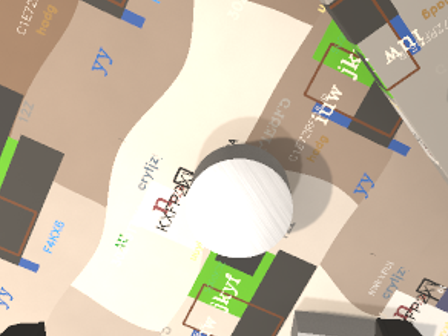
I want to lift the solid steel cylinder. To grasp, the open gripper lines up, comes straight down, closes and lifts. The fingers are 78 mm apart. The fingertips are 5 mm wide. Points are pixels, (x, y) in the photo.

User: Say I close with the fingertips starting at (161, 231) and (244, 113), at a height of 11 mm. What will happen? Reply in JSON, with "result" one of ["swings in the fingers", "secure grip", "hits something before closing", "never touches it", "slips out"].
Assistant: {"result": "slips out"}
